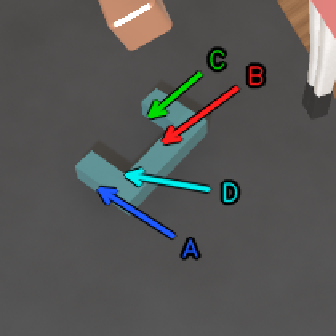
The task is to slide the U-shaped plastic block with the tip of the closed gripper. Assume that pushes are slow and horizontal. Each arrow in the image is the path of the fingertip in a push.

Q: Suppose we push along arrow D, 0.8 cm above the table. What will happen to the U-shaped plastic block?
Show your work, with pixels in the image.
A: The push goes from [207, 189] to [127, 175].
In the image, it goes mostly left.
The center of mass is at [149, 153].
The push's line passes below the center of mass.
Pushing left, below the center of mass, turns it clockwise.
Answer: It slides, and turns clockwise by about 25° (seen from above).
